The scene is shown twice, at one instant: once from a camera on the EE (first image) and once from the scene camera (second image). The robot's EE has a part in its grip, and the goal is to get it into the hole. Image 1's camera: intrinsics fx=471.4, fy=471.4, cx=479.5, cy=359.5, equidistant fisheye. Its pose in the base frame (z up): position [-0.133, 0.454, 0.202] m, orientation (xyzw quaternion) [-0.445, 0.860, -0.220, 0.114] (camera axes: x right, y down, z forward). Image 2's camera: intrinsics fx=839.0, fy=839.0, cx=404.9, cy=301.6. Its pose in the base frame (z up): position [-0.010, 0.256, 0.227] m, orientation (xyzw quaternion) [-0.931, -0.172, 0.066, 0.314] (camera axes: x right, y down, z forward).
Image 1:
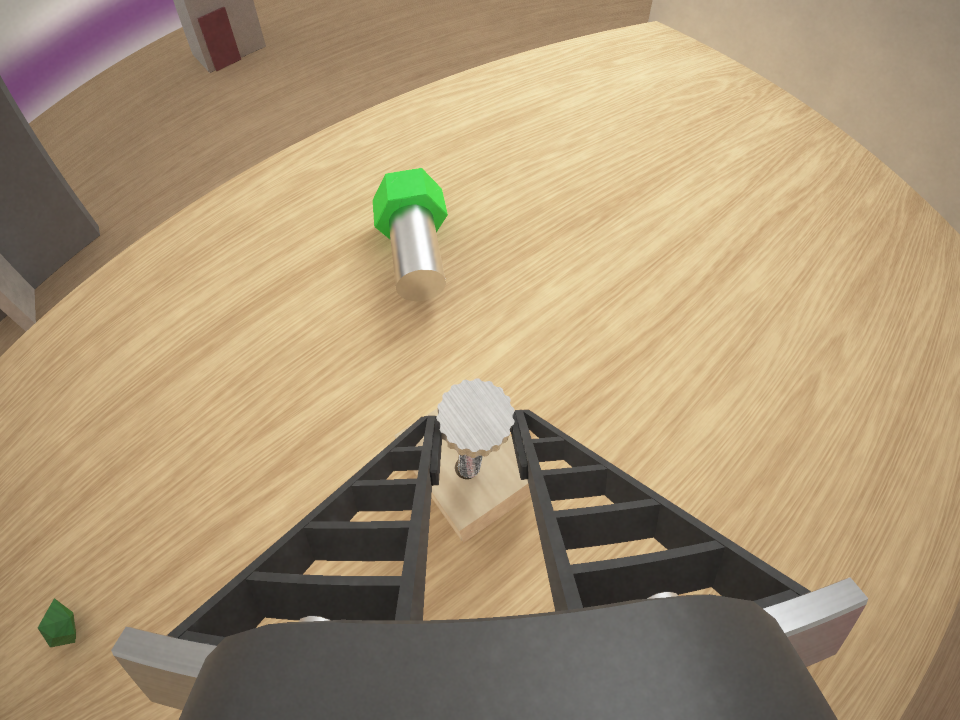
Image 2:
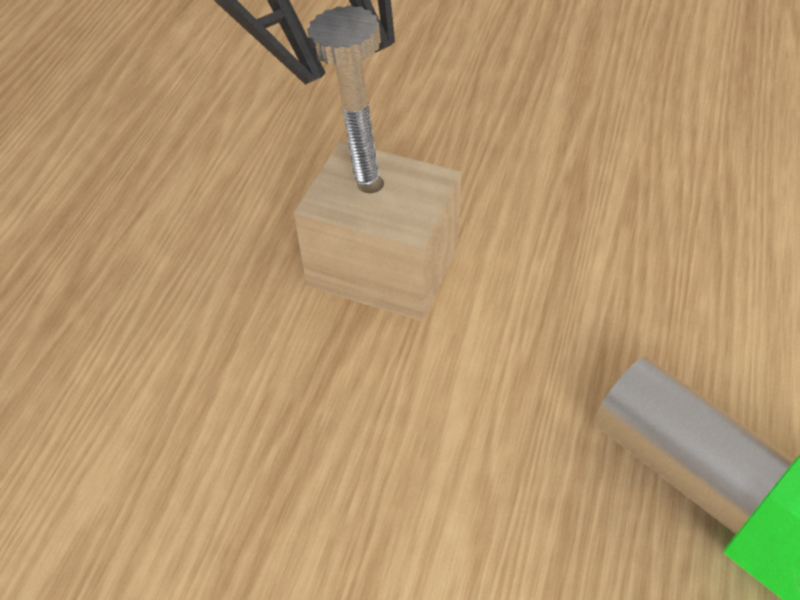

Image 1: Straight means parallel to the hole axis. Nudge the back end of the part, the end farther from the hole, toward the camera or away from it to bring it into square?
Away from it

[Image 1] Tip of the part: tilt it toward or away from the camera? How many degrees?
Toward, 2°

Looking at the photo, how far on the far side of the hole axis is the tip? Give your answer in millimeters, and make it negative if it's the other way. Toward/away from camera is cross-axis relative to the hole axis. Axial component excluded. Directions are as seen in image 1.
-0.9

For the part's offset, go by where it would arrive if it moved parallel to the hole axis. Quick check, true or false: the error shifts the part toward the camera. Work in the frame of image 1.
True

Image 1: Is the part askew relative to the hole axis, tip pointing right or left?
Left

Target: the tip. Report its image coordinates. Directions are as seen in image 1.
(468, 467)

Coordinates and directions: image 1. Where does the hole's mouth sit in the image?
(466, 467)

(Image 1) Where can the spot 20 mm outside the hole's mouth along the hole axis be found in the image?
(465, 450)

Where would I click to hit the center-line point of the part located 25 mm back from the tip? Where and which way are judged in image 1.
(471, 448)

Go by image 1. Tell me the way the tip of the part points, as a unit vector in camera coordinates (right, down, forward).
[-0.05, 0.45, 0.89]

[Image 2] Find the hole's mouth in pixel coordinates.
(370, 183)

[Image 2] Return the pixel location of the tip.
(366, 176)

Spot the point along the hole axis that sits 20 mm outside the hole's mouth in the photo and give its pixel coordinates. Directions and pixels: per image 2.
(367, 135)

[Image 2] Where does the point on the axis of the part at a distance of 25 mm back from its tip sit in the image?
(356, 115)

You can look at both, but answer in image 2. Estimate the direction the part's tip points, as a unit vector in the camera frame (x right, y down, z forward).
[0.08, 0.60, 0.79]

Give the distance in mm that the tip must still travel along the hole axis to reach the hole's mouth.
2.9 mm

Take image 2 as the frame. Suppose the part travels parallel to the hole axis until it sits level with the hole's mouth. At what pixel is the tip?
(367, 183)

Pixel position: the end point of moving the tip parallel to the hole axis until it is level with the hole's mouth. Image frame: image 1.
(469, 469)

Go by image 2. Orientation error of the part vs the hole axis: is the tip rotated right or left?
Right

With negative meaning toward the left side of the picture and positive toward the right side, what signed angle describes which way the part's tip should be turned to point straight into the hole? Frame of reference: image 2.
-4°

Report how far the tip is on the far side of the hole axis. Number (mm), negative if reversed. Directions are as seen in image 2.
+0.3
